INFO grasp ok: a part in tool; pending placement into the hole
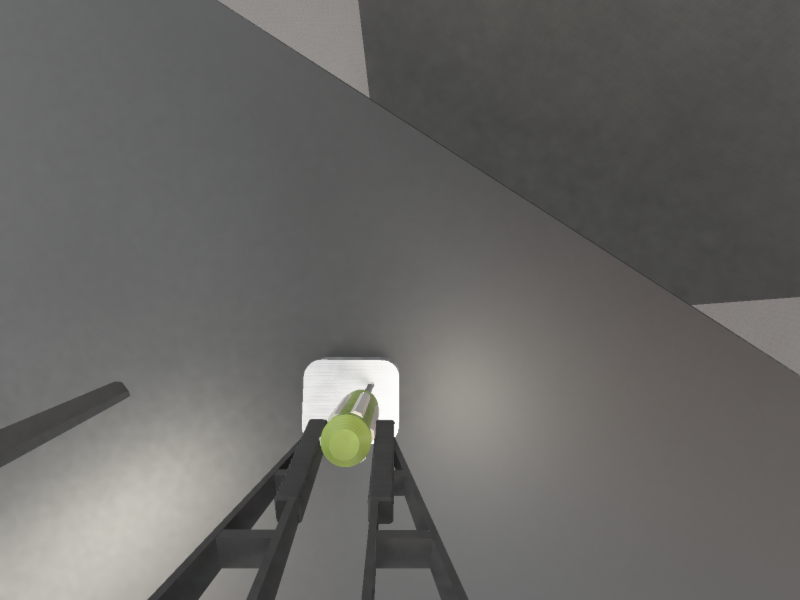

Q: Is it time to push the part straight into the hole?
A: Yes. It's lined up and straight, so push it straight in.
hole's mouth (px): (371, 385)
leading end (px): (370, 386)
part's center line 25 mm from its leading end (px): (365, 397)
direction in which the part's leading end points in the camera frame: [-0.01, 0.09, 1.00]
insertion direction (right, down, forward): [-0.01, 0.09, 1.00]
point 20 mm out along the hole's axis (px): (367, 392)
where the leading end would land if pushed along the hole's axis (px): (370, 385)
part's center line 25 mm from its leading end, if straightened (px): (365, 397)
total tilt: 0.1°
